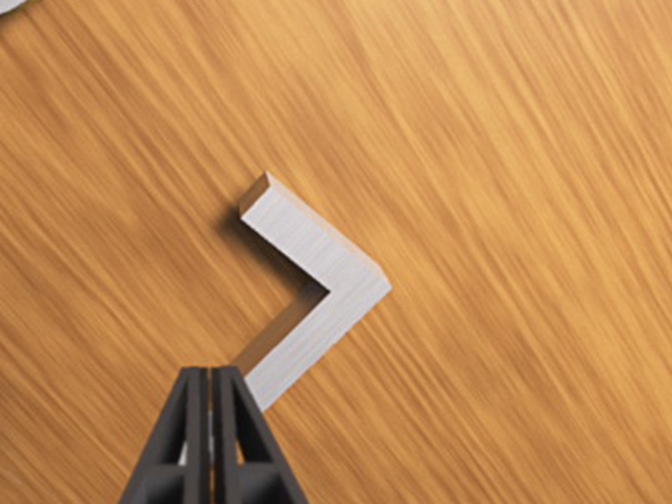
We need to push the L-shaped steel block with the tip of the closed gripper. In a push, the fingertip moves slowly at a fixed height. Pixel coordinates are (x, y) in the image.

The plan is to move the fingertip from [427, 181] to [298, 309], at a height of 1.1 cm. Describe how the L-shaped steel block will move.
It slides along with almost no turn.
